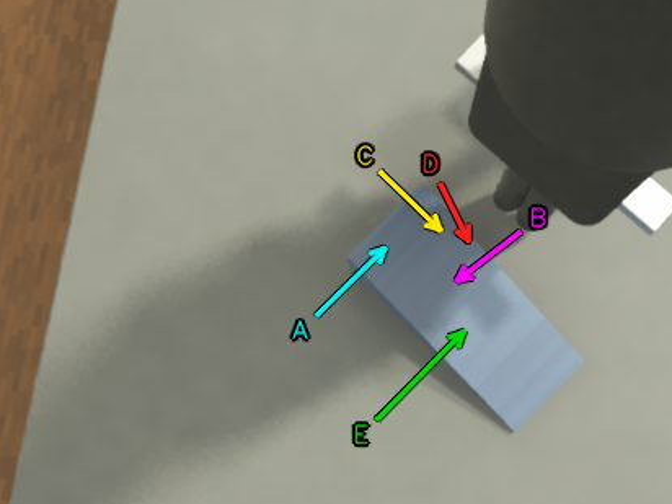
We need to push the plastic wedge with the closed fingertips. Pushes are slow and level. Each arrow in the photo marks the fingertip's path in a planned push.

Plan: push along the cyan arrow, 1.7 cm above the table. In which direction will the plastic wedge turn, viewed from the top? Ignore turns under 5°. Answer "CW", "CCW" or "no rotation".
CW
